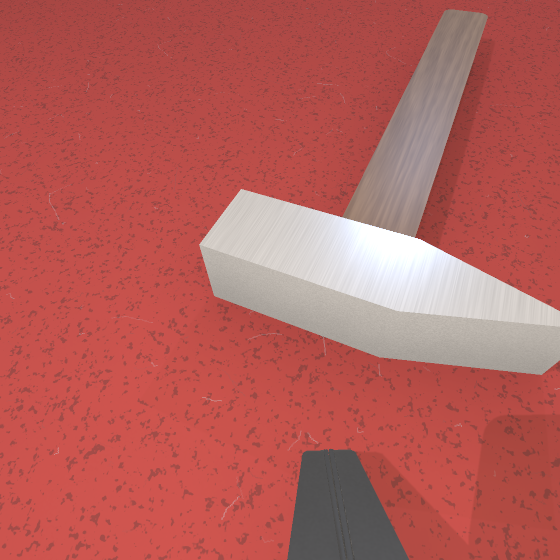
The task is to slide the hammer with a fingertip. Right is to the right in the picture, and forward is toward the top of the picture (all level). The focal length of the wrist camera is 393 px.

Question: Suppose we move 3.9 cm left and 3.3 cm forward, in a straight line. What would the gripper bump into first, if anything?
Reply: Nothing
